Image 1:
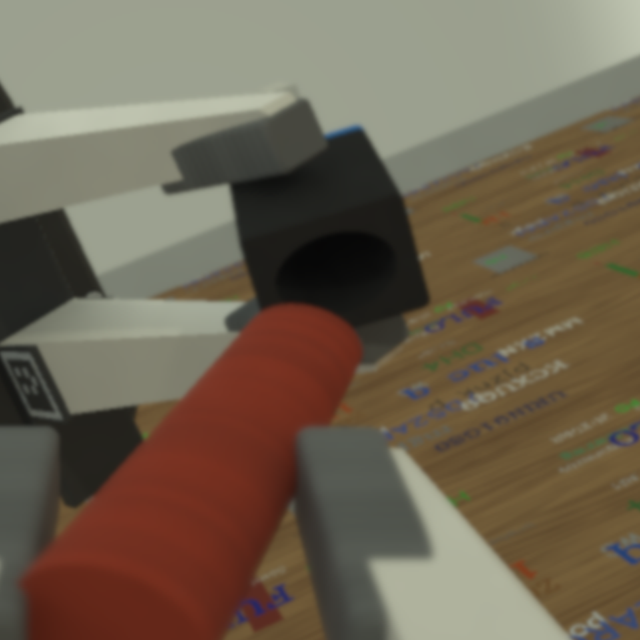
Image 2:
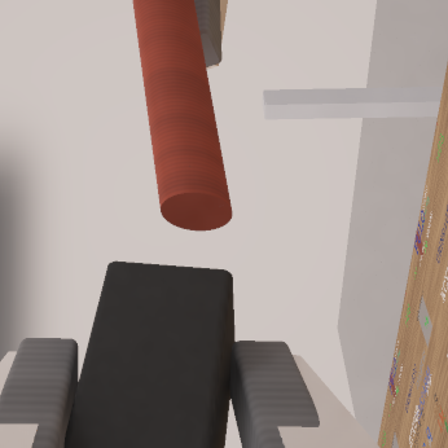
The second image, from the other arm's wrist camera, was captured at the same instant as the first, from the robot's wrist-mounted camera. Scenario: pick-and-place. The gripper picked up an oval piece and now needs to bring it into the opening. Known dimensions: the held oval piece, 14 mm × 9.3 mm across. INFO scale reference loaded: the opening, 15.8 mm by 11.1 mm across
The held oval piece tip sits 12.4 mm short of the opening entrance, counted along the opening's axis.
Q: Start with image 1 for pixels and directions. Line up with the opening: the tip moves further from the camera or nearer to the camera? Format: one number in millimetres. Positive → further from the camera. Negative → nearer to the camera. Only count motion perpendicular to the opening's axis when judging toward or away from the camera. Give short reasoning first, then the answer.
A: Image 1: tip at (304, 343), opening at (336, 273)
Image 2: tip at (197, 212), opening at (175, 308)
Let g be the gap along the axis, d the offset away from image 1's camera, and s the offset to the right in image 1
s ≈ -6.2 mm
In image 1 it looks 6.5 mm out along the axis: 0.42 g + 0.91 d + 0.04 s = 6.5
In image 2 it looks 14.0 mm out along the axis: 0.85 g + 0.09 d - 0.52 s = 14.0
Solving: g = 12.5 mm, d = 1.6 mm
Answer: -1.6
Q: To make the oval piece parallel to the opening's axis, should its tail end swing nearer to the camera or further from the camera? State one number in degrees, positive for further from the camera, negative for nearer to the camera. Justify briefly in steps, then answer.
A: Tip at (304, 343)
50 mm back along its center line: (185, 517)
If it were straight, that would be at (377, 628)
The difference has a component of 133.9 px nearer to the camera
At about 10.66 px/mm, that's 133.9 / 10.66 = 12.6 mm
Its tail end leans asin(12.6 / 50) = 15° that way, so its tip points further from the camera
Answer: +15
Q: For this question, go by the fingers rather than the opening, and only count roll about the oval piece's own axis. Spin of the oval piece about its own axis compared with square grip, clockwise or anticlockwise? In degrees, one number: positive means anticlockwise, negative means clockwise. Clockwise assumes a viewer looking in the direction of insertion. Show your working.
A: Across its tip, its midline runs from (248, 331) to (361, 357)
Square in the fingers, that would run from (247, 338) to (362, 349)
So it's rolled about 8° clockwise
Answer: -8
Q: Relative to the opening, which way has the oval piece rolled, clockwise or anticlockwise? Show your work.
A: Across its tip, its midline runs from (248, 331) to (361, 357)
Matched to the opening, that would run from (249, 354) to (360, 332)
So it's rolled about 25° clockwise
Answer: clockwise
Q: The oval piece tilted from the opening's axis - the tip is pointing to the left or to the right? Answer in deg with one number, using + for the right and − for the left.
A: +14
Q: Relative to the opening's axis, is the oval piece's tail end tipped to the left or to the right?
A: left
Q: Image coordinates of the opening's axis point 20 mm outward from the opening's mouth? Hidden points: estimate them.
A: (361, 344)
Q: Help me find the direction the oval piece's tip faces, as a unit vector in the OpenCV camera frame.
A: [0.29, -0.16, 0.94]
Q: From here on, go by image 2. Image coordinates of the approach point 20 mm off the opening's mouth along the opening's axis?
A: (194, 200)
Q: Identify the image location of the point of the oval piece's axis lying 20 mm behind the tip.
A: (179, 98)
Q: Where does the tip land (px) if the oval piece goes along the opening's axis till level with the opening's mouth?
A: (185, 283)
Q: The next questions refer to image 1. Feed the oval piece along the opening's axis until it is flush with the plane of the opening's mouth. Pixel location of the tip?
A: (292, 300)
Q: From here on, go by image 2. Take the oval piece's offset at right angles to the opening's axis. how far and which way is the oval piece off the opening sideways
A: 0.7 mm right
